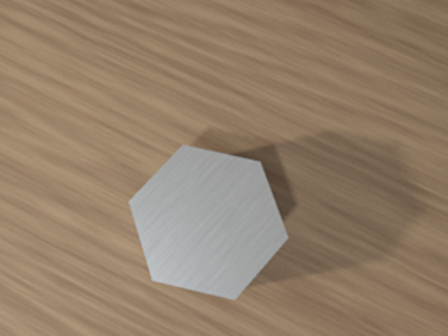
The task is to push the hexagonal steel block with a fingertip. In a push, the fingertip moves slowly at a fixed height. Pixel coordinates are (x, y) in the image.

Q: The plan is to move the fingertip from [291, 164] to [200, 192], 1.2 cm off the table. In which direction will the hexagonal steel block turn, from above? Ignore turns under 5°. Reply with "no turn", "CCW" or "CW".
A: CCW
